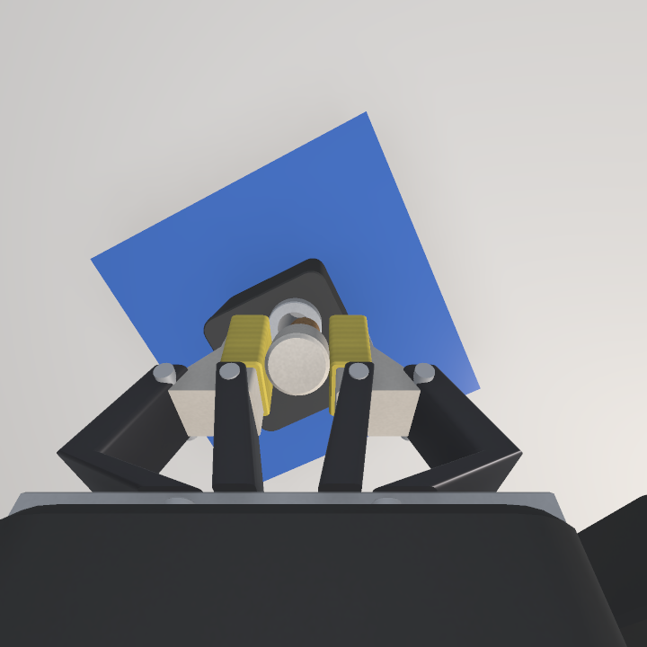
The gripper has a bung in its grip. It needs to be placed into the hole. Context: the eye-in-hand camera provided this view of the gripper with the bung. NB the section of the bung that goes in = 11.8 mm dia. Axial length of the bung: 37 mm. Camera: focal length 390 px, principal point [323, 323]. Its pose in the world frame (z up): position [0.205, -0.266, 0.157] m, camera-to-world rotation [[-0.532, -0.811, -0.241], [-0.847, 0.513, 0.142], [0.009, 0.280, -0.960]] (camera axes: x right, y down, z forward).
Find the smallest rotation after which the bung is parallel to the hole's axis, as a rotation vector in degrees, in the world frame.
[-2, -4, 0]
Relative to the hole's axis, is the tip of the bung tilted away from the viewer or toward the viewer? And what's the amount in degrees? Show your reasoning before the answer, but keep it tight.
If it were straight, the bung would be seen about 18° from end-on
It's seen about 13° from end-on
Its back end leans 18 - 13 = 5° toward the viewer, so its tip points away from the viewer
Final answer: Away, 5°
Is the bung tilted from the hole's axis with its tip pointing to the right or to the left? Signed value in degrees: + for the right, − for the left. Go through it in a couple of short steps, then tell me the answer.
Tip at [304, 333]
30 mm back along its center line: [298, 357]
If it were straight, that would be at [299, 366]
The difference has a component of 2.7 px to the left
At about 3.72 px/mm, that's 2.7 / 3.72 = 0.7 mm
Its back end leans asin(0.7 / 30) = 1° that way, so its tip points to the right
Final answer: 1
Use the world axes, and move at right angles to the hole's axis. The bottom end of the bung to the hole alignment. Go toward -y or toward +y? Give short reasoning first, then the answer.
Move to the right ≈ -3.6 mm, along [-0.67, -0.74, 0.00]
Move away from the viewer ≈ 0.8 mm, along [-0.74, 0.67, 0.00]
y: -3.6 × -0.74 + 0.8 × 0.67 = 3.2 mm
Final answer: +y
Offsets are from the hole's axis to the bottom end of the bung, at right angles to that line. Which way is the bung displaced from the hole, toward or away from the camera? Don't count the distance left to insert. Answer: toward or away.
toward
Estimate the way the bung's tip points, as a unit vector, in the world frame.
[-0.08, 0.04, -1.00]
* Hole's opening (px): [294, 328]
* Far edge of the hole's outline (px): [291, 344]
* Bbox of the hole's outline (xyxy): [277, 312, 311, 344]
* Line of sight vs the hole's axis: 17°
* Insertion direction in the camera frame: [-0.01, -0.28, 0.96]
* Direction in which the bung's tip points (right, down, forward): [0.00, -0.20, 0.98]
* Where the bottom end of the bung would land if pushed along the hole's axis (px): [304, 327]
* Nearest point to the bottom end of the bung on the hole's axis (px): [293, 333]
